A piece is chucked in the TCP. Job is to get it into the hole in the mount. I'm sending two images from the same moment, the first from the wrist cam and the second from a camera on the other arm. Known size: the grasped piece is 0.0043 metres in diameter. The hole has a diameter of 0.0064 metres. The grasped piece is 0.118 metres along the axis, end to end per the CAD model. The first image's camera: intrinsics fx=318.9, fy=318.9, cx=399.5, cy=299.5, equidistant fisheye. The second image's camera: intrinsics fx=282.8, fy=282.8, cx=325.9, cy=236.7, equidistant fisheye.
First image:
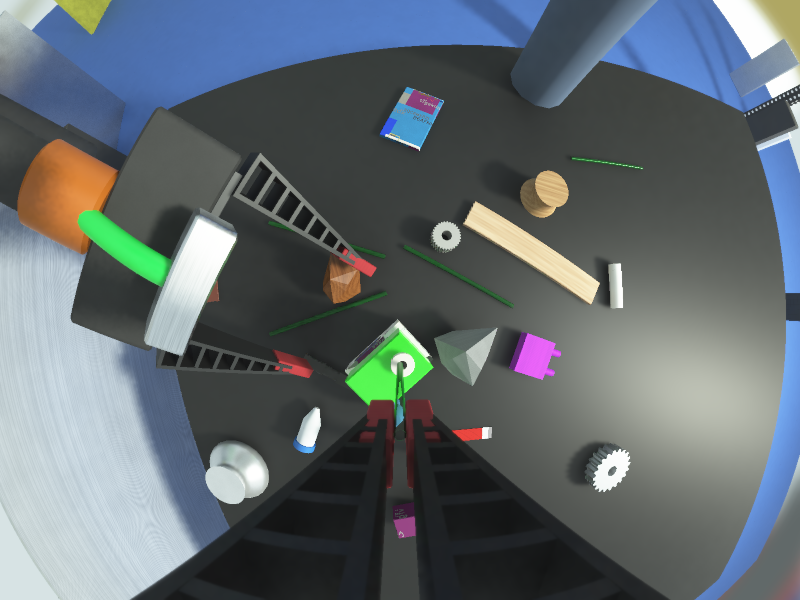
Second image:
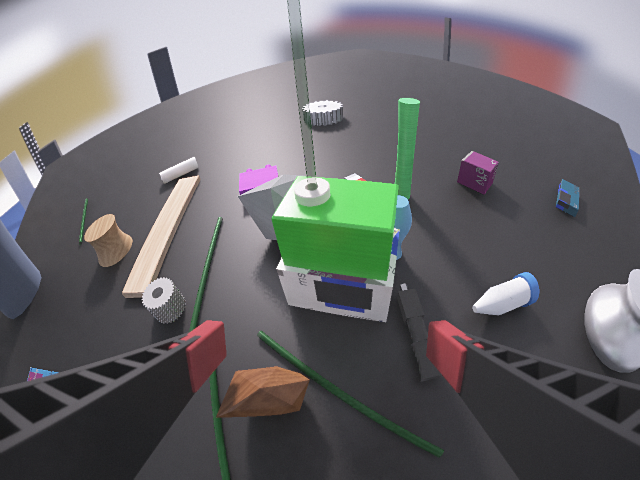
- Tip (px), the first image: [400, 364]
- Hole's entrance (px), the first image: [402, 365]
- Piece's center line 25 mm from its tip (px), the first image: [400, 372]
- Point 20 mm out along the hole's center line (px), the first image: [403, 371]
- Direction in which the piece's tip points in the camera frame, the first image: [0.00, 0.00, 1.00]
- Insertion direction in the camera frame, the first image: [-0.03, 0.00, 1.00]
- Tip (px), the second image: [312, 188]
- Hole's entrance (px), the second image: [311, 186]
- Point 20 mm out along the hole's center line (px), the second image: [306, 148]
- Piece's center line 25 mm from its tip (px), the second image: [307, 139]
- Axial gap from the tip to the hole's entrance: 0.2 mm
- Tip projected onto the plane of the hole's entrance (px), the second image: [312, 188]
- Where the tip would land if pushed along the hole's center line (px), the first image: [399, 364]
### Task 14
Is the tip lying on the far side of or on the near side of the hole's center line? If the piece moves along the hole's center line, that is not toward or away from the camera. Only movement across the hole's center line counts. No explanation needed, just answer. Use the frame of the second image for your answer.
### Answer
Near side
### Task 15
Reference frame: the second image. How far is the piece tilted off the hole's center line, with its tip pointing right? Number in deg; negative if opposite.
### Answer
-1
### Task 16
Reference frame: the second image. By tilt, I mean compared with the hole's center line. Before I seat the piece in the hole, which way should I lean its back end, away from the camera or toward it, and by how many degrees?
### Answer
Away from the camera, by 2 degrees.
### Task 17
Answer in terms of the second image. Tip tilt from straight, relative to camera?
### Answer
2° away from the camera.
